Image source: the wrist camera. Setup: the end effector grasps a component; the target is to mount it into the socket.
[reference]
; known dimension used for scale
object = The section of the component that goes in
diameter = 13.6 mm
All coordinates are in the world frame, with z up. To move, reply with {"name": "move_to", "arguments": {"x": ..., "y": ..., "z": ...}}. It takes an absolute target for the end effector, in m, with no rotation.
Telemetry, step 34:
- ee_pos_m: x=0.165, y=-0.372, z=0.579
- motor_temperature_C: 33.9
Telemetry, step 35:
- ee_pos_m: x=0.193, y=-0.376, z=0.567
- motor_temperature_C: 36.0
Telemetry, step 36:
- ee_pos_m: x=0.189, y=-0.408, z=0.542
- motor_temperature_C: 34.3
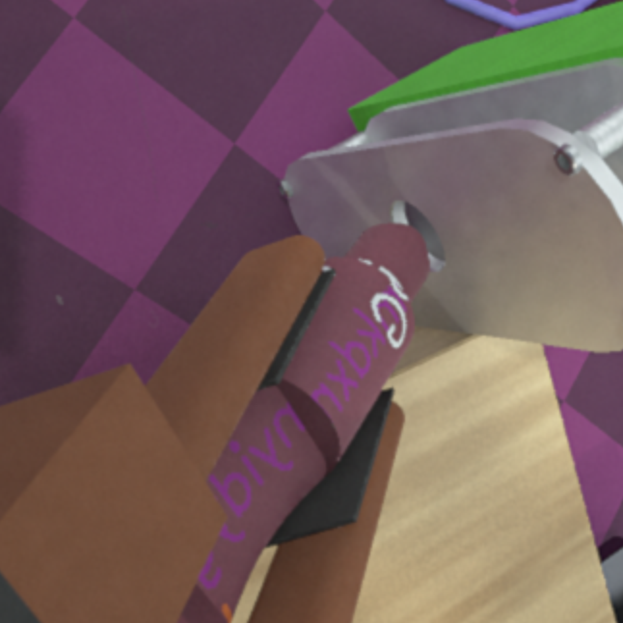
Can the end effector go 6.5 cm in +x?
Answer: {"name": "move_to", "arguments": {"x": 0.254, "y": -0.408, "z": 0.542}}
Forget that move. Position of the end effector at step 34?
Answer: x=0.165, y=-0.372, z=0.579
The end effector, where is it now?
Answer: x=0.189, y=-0.408, z=0.542
